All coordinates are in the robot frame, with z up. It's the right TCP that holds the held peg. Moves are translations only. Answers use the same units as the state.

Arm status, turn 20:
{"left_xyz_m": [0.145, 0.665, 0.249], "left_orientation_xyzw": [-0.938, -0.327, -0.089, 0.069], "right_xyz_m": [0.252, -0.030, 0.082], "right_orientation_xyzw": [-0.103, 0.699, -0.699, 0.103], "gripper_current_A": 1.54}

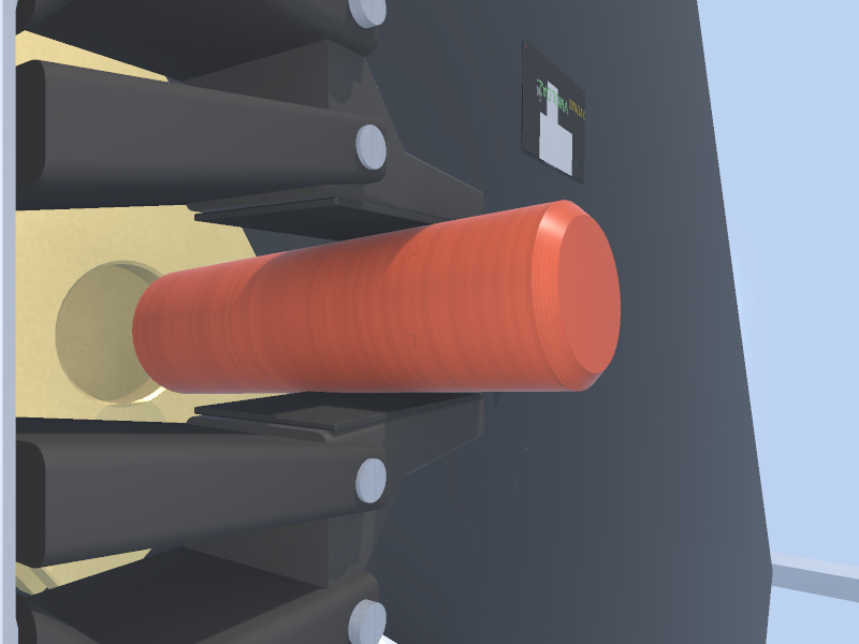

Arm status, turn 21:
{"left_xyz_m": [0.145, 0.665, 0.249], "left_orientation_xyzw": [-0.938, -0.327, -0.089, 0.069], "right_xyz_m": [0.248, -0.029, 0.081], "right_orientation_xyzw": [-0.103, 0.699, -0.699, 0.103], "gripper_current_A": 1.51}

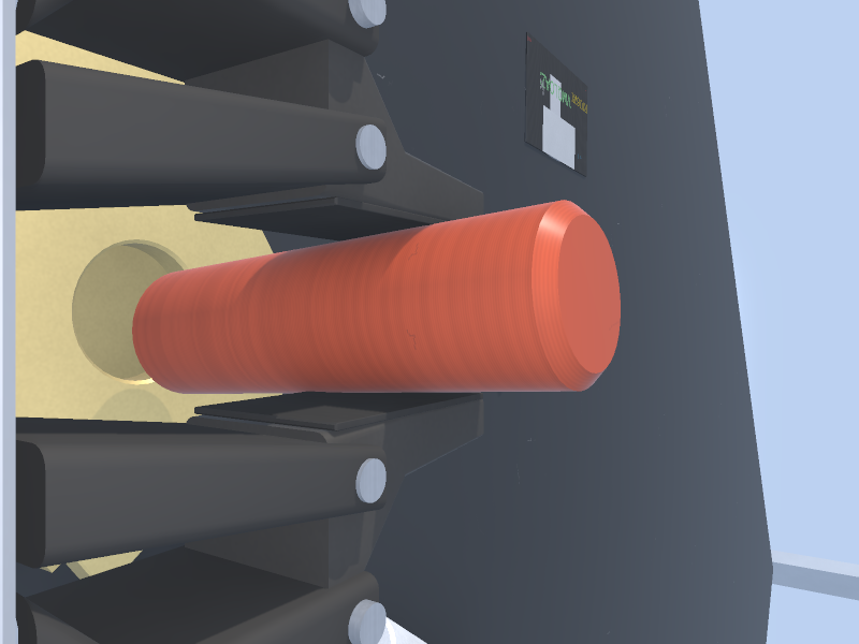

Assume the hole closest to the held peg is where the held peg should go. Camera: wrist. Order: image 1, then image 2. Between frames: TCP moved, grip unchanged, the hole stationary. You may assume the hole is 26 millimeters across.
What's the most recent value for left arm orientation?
[-0.938, -0.327, -0.089, 0.069]
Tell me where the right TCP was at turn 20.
[0.252, -0.030, 0.082]
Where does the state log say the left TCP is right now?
[0.145, 0.665, 0.249]
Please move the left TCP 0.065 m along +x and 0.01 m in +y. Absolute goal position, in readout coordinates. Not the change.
[0.210, 0.675, 0.249]
